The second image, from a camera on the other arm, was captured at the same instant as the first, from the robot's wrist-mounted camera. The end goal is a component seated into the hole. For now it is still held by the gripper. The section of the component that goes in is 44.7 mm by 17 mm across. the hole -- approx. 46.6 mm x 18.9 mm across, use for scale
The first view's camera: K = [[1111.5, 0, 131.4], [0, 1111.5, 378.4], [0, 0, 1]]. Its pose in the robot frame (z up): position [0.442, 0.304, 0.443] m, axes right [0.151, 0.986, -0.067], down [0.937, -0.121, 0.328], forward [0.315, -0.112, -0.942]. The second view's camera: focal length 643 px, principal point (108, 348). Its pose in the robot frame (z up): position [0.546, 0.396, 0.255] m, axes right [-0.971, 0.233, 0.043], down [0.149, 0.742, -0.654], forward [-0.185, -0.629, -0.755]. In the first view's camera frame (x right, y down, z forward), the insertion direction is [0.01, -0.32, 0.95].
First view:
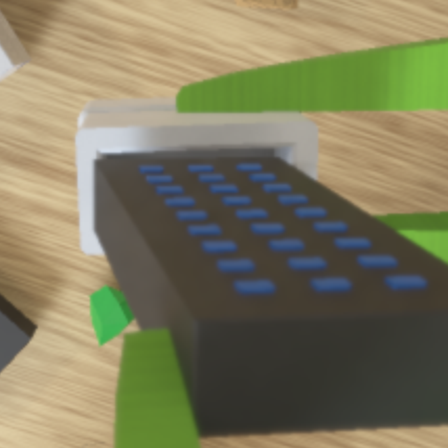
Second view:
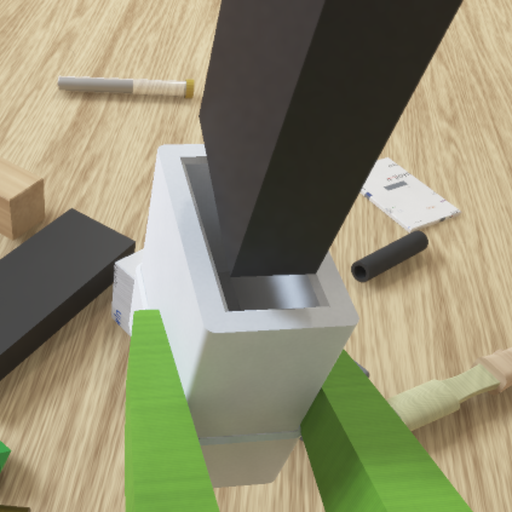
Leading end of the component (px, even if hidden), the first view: (185, 193)
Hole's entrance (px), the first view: (197, 189)
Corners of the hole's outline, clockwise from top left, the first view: (101, 153), (292, 147), (291, 224), (104, 230)
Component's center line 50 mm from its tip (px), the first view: (231, 242)
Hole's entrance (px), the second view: (247, 224)
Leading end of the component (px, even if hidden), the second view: (252, 190)
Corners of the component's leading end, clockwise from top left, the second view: (200, 119), (269, 117), (312, 273), (231, 276)
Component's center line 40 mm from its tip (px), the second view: (310, 13)
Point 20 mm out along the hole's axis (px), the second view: (271, 145)
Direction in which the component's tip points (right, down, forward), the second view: [-0.04, 0.49, 0.87]
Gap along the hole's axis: 0.0067 m
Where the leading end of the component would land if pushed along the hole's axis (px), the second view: (245, 215)
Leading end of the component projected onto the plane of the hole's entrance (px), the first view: (184, 188)

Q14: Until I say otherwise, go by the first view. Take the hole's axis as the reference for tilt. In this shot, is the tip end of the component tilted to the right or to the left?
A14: It's tilted to the left.

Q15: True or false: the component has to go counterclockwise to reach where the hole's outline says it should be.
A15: True.

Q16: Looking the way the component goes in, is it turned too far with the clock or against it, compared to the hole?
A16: With it

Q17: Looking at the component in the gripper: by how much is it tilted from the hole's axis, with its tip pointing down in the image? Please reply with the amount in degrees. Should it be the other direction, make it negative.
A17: -2

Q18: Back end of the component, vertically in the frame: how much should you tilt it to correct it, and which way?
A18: 2°, up

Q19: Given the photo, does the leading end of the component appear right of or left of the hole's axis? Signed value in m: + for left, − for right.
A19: 0.0031

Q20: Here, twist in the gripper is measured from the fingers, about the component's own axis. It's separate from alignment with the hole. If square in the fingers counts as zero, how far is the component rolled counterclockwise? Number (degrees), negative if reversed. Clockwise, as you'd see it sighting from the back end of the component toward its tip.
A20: -2

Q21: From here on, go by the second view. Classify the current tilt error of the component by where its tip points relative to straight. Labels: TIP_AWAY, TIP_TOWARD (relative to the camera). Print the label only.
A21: TIP_AWAY
